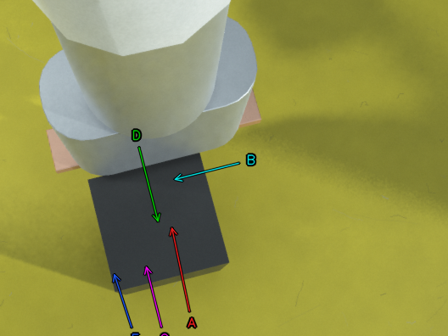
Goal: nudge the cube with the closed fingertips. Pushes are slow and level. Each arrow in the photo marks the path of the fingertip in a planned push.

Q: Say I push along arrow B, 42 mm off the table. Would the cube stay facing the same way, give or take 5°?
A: No.
